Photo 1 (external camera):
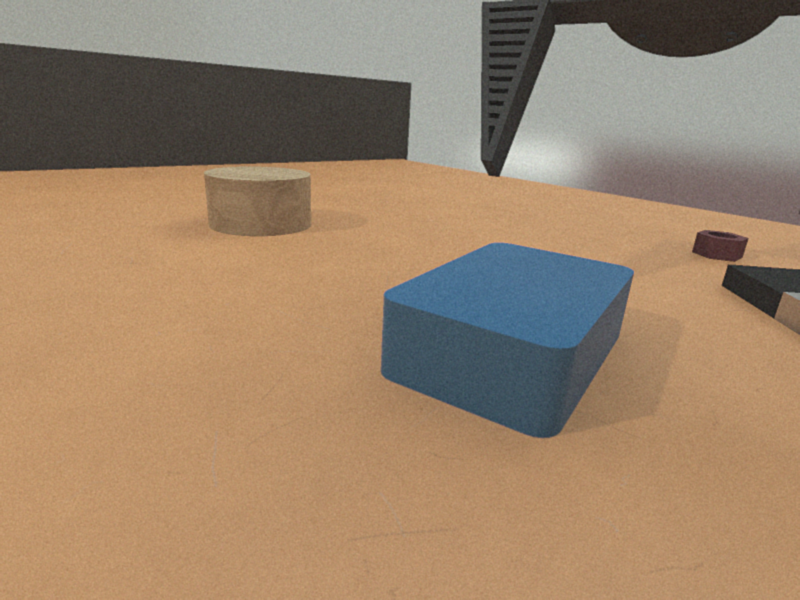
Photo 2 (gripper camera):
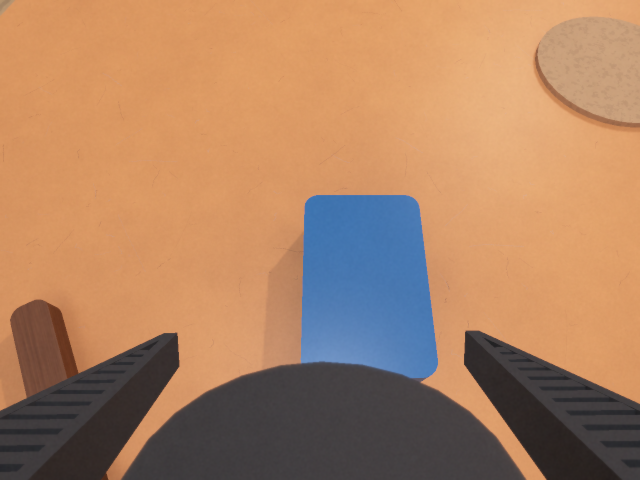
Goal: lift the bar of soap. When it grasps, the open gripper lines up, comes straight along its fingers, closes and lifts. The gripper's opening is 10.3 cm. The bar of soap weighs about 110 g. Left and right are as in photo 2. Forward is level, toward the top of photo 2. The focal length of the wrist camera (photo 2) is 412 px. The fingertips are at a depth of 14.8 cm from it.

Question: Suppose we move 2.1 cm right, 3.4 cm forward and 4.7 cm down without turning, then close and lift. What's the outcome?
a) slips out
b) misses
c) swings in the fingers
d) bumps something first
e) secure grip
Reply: e

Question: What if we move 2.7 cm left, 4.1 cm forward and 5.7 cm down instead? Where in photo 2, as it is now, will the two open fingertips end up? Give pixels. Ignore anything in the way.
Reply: (172, 292) and (367, 290)

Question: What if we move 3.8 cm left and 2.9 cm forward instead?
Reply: (93, 273) and (355, 271)

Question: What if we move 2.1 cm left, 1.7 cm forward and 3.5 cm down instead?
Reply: (161, 328) and (387, 326)

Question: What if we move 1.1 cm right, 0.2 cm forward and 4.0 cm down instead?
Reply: (231, 363) and (461, 362)

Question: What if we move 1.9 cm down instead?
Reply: (193, 359) and (449, 357)

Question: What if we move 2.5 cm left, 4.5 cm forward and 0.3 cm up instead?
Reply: (130, 234) and (386, 232)

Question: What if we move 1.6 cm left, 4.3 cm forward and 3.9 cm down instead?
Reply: (185, 277) and (394, 276)
